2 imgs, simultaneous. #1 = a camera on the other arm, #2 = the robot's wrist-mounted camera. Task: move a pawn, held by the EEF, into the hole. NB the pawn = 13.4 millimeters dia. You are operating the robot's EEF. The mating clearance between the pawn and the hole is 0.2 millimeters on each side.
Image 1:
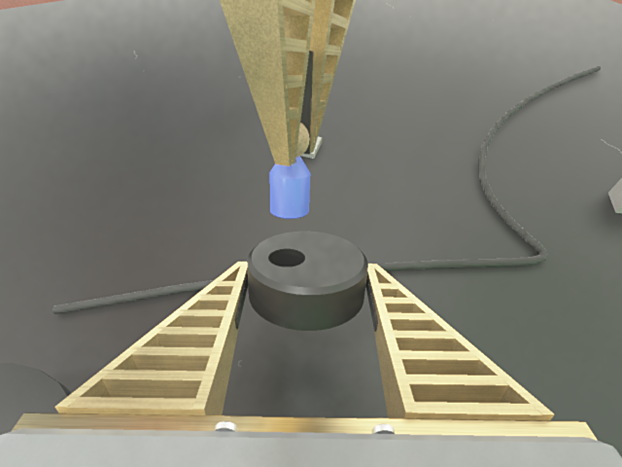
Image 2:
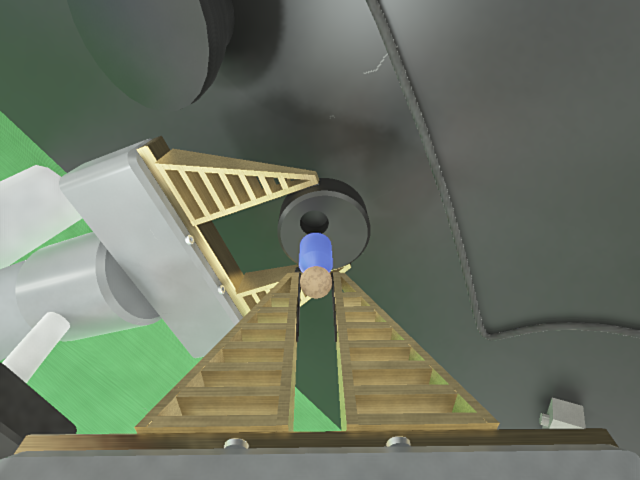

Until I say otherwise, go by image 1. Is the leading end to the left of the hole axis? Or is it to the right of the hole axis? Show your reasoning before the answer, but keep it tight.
Leading end at (289, 211), hole at (286, 257)
Gap along the axis ≈ 18.1 mm
Pushed straight in, it lands at (289, 257)
Its miss has a component of 2.3 px to the right
Scale that way ≈ 2.72 px/mm
Offset = 2.3 / 2.72 = 0.8 mm
Final answer: Right
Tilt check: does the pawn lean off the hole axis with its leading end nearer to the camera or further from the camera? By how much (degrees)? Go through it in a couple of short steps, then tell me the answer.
Leading end at (289, 211)
10 mm back along its center line: (289, 184)
If it were straight, that would be at (289, 184)
The difference has a component of 0.0 px nearer to the camera
At about 0.94 px/mm, that's 0.0 / 0.94 = 0.0 mm
Its rear end leans asin(0.0 / 10) = 0° that way
Final answer: 0 degrees
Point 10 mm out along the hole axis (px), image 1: (287, 233)
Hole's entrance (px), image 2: (314, 223)
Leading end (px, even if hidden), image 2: (315, 245)
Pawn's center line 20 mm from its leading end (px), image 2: (316, 274)
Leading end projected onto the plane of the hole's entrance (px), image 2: (315, 224)
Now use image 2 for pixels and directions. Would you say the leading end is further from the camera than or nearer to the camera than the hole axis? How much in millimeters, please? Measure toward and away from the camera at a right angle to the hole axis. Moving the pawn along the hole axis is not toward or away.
Further, 0.7 mm
